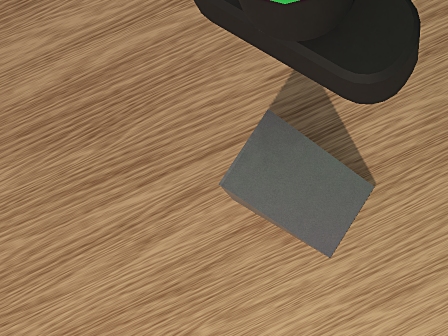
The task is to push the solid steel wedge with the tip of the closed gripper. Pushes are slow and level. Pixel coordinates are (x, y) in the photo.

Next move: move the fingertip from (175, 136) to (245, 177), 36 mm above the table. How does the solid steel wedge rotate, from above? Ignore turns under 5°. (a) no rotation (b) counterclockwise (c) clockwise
b
